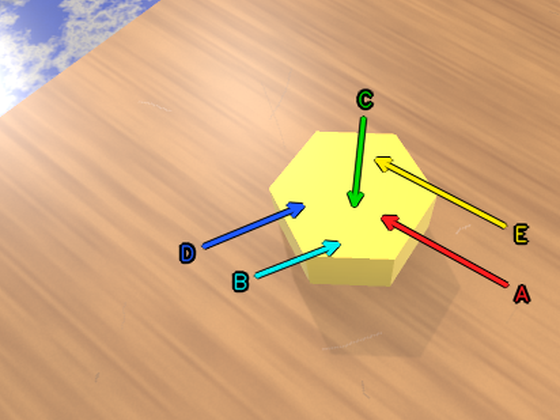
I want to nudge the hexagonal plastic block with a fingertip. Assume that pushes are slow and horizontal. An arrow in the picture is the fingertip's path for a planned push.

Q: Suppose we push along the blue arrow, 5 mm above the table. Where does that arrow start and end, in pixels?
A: From (204, 246) to (301, 206)

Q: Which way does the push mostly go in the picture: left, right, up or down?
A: right

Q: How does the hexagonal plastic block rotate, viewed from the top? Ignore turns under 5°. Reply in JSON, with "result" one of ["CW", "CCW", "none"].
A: {"result": "CW"}
